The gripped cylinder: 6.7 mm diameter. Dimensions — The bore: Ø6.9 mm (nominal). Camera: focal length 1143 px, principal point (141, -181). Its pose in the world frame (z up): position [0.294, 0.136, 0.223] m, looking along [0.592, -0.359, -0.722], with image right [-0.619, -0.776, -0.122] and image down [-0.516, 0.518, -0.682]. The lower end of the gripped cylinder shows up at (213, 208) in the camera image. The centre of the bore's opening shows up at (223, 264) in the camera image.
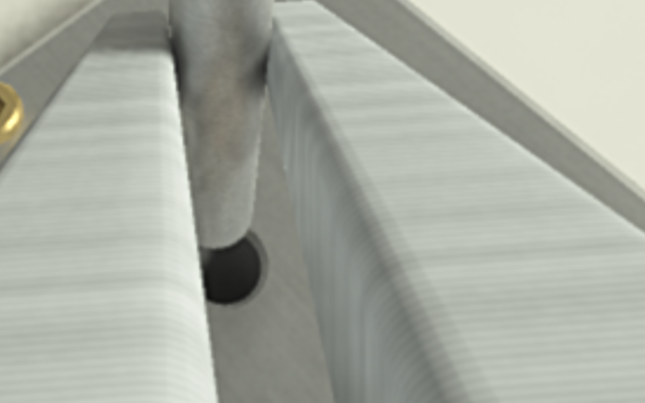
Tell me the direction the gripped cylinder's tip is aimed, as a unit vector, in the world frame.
[0.07, 0.06, -1.00]
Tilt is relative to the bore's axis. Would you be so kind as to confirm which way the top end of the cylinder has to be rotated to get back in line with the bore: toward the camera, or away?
Away
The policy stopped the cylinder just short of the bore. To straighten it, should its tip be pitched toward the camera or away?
Its tip should be pitched toward the camera.
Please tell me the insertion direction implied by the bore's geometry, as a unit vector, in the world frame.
[0.00, 0.00, -1.00]
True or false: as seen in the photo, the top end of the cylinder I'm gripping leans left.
False
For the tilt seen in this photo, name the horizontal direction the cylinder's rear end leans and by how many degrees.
Right, 5°
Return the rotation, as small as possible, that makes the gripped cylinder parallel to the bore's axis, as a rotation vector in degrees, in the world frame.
[-3, 4, 0]
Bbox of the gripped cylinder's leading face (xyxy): [173, 171, 252, 247]
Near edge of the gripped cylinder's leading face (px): (219, 247)
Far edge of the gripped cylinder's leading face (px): (206, 171)
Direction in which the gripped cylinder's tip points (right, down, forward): [0.03, 0.67, 0.74]
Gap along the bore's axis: 11.7 mm
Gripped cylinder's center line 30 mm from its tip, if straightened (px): (178, 10)
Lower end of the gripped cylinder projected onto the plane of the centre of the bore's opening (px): (222, 264)
